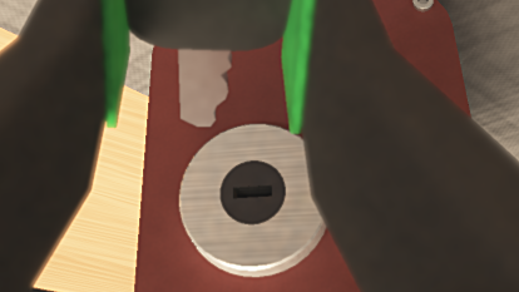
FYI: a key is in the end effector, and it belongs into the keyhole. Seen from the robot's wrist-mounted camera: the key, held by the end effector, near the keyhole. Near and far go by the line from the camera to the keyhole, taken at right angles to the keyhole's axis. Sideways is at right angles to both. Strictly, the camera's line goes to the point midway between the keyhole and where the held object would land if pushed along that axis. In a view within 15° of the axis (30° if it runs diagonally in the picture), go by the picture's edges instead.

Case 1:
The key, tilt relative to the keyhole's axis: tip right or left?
left

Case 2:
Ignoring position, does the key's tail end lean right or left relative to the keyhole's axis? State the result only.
right

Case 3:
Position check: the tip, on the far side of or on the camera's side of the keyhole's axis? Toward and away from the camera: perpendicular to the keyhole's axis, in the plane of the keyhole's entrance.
camera's side

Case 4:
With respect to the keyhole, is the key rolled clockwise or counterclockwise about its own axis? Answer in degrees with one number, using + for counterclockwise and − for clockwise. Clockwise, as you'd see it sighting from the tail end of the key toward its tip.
-1

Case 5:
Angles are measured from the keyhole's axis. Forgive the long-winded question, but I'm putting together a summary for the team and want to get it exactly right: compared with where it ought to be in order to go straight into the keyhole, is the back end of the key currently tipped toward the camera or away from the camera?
Toward

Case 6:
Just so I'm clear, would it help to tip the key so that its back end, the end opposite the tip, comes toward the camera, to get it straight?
No
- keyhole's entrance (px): (252,191)
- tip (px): (203,120)
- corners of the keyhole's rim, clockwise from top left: (233,187), (271,185), (272,196), (233,198)
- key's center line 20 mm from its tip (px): (205,66)
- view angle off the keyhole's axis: 24°
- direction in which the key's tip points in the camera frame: [-0.02, 0.54, 0.84]
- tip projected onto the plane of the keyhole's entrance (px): (241,203)
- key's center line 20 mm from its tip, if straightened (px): (174,57)
